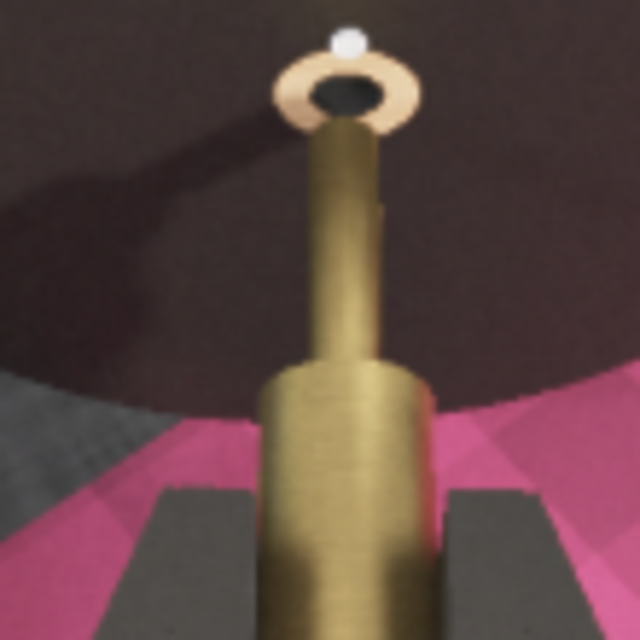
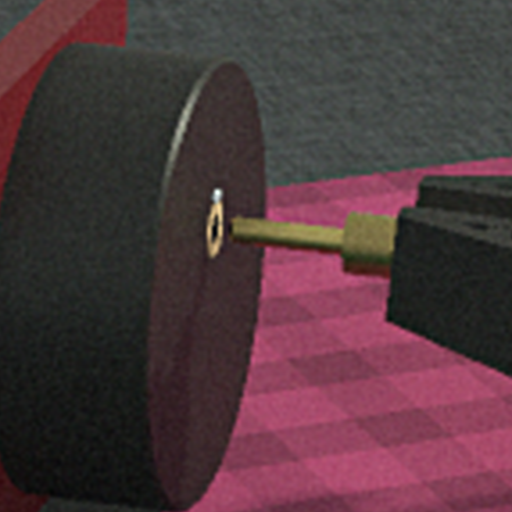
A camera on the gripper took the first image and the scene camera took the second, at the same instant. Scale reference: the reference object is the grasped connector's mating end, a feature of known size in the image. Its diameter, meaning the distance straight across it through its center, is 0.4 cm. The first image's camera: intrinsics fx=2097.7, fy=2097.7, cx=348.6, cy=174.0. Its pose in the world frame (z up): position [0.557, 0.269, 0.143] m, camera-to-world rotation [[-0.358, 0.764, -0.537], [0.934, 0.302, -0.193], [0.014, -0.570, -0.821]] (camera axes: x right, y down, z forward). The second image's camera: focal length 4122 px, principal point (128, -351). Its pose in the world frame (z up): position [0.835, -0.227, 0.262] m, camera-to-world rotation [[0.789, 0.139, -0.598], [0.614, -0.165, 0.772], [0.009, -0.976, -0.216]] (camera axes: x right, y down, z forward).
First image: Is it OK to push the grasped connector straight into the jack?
Yes. It's lined up and straight, so slide it straight in.
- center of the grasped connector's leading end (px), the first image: (343, 129)
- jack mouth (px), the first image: (347, 95)
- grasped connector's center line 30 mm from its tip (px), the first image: (347, 613)
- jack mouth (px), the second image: (215, 228)
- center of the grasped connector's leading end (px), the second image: (231, 229)
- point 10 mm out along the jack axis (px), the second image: (279, 235)
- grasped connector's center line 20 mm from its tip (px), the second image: (361, 244)
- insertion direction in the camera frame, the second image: [-0.96, -0.07, 0.28]
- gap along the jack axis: 2.6 mm
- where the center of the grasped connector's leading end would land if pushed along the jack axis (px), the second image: (214, 227)
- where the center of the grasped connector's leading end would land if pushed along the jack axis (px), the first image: (343, 93)
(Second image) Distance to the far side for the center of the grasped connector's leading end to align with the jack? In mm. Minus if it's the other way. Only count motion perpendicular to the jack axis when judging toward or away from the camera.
0.2
